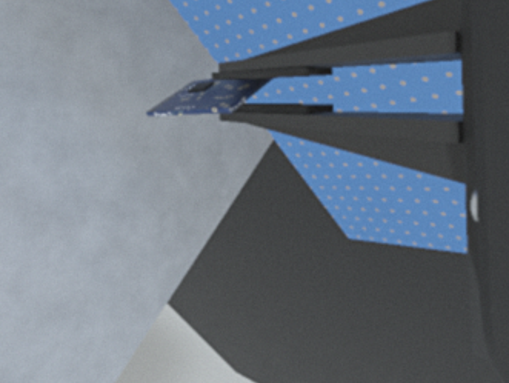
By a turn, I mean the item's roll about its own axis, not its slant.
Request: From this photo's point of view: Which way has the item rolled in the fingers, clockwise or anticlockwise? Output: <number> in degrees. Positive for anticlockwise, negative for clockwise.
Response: 27
